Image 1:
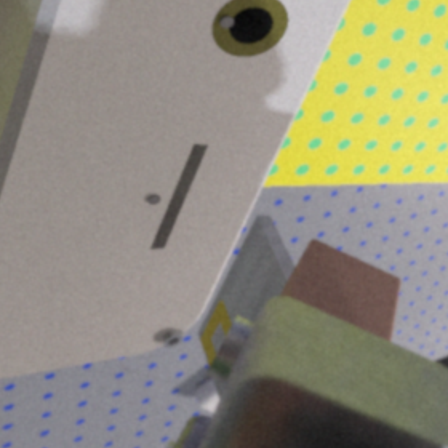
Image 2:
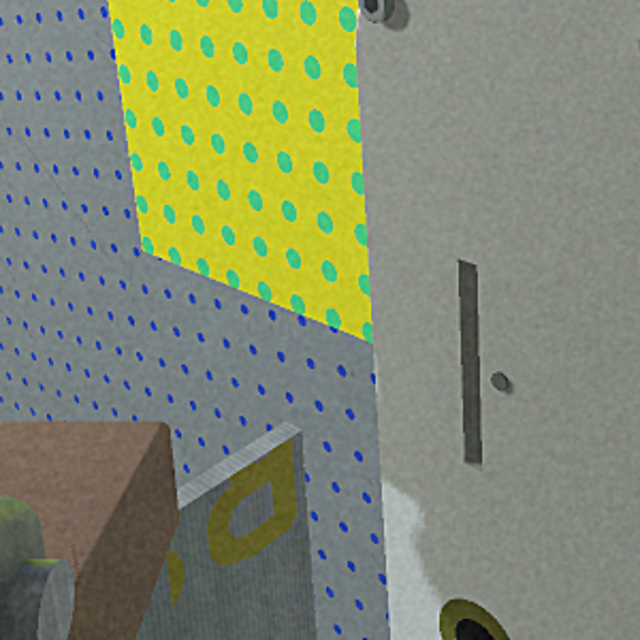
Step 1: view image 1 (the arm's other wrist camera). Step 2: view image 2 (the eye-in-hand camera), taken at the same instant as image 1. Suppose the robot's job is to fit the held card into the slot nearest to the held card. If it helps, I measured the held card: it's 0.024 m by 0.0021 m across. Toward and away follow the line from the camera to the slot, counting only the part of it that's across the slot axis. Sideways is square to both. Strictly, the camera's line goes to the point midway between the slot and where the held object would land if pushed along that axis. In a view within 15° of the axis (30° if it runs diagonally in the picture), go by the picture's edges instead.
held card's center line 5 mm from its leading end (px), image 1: (242,299)
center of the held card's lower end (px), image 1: (232,274)
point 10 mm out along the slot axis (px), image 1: (193,239)
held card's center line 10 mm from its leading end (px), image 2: (216,600)
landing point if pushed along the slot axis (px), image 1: (191,171)

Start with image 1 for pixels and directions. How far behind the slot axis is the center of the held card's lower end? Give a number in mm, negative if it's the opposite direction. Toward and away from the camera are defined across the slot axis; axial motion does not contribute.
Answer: -5

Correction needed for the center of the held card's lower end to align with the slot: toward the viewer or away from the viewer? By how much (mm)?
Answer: away, 5 mm

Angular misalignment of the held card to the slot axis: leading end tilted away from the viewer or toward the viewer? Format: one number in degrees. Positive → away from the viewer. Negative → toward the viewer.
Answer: 1
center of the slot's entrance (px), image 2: (470,368)

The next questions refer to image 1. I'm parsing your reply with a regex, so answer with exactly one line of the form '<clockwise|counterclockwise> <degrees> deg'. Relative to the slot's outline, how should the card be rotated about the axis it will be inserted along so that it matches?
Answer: counterclockwise 2 deg

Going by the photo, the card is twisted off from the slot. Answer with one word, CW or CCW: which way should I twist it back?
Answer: CCW
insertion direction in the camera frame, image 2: [0.64, -0.26, 0.73]
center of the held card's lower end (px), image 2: (303,535)
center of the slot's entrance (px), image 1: (178,198)
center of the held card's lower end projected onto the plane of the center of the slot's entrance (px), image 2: (470,418)
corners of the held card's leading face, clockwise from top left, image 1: (256,214), (269,214), (210,330), (197,331)
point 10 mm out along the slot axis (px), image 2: (405,410)
